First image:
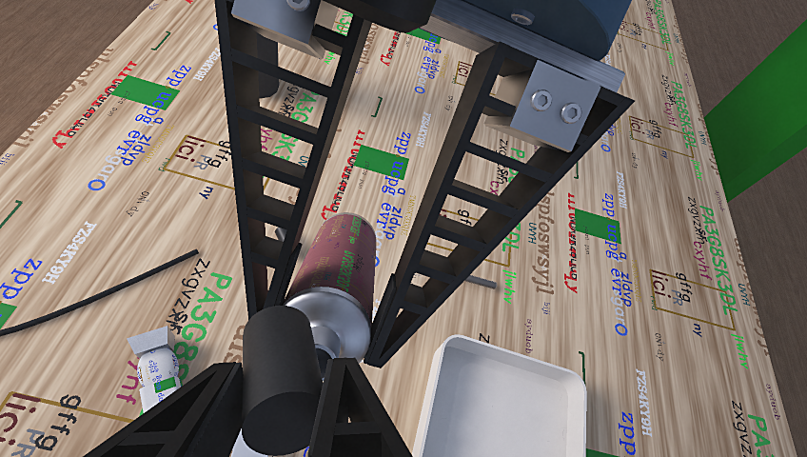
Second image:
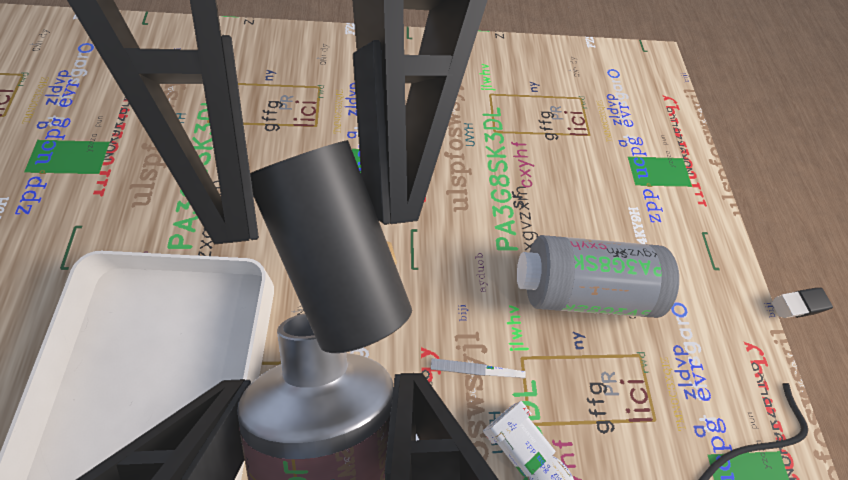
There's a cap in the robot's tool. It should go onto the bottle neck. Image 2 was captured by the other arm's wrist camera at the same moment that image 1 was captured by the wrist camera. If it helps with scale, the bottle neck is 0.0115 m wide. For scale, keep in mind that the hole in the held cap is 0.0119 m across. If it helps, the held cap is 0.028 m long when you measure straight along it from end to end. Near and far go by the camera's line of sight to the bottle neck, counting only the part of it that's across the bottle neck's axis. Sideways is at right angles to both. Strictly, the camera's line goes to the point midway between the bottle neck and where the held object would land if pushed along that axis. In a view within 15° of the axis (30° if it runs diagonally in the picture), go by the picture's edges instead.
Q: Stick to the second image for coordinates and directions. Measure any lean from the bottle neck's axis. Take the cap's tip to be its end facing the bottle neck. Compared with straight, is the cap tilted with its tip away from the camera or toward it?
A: It's tilted with its tip toward the camera.
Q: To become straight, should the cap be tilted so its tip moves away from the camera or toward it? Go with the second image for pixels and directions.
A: It should be tilted so its tip moves away from the camera.
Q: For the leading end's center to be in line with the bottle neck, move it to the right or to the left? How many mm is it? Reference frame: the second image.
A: left, 9.2 mm
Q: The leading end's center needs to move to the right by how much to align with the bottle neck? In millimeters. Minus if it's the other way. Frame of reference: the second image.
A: -9.2
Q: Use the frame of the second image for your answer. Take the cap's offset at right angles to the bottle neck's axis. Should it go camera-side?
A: No.
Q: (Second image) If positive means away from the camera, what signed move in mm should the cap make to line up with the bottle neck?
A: +9.4 mm
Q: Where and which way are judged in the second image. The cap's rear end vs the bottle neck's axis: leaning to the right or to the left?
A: left
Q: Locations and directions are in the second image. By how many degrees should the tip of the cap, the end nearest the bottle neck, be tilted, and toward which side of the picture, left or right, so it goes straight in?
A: 16° to the left
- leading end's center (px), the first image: [277, 332]
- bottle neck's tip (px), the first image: [314, 363]
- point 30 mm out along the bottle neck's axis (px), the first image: [290, 455]
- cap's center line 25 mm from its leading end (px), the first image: [285, 410]
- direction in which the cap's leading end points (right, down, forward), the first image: [-0.33, -0.41, 0.85]
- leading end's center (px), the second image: [367, 327]
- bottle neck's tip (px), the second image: [310, 324]
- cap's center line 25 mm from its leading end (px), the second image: [306, 180]
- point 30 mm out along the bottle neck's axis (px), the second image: [291, 152]
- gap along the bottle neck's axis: 2.4 mm
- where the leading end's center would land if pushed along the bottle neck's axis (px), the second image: [368, 341]
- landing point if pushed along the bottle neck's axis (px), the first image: [280, 327]
